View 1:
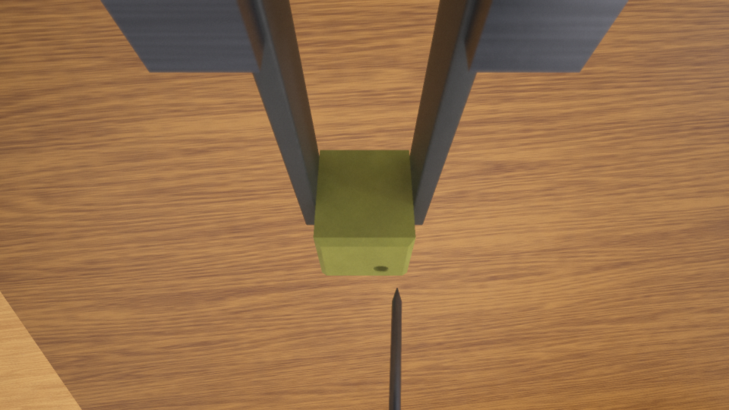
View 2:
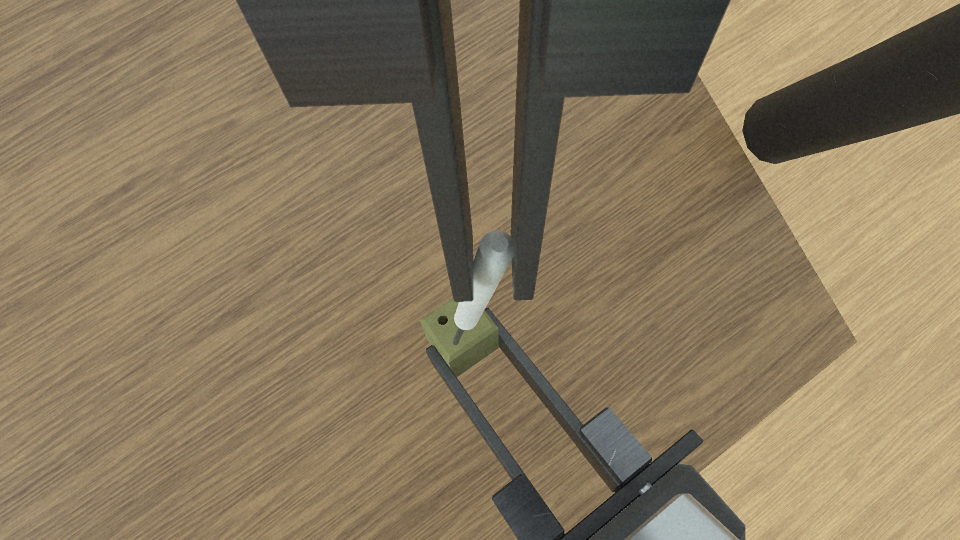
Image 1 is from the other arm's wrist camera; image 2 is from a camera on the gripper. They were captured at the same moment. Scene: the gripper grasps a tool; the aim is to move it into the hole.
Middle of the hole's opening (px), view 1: (380, 269)
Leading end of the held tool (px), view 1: (397, 288)
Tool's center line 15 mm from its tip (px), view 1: (395, 352)
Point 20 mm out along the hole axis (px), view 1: (382, 343)
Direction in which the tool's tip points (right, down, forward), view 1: [0.07, -0.74, 0.67]
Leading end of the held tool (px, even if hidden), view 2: (454, 344)
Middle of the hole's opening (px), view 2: (442, 319)
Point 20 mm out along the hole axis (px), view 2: (437, 302)
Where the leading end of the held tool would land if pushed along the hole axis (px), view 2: (456, 352)
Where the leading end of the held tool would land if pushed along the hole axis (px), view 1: (395, 246)
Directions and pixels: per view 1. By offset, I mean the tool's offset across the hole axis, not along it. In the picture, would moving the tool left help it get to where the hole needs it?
Yes
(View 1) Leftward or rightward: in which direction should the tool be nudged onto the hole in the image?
Leftward
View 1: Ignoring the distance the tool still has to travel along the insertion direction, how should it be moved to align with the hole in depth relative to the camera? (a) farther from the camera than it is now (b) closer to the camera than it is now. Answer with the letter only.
a
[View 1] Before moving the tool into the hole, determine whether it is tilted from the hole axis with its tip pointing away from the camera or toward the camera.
Away
